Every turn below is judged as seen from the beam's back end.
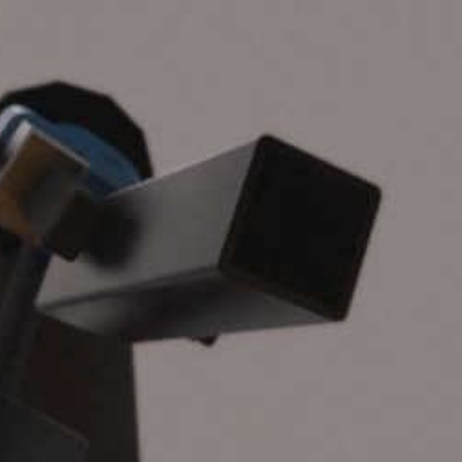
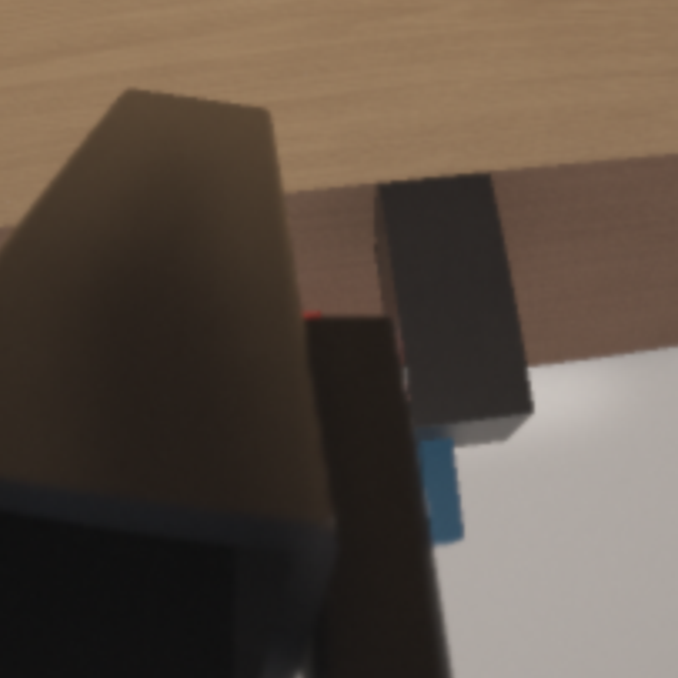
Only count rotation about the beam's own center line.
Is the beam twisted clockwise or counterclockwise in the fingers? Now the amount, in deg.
10 degrees clockwise
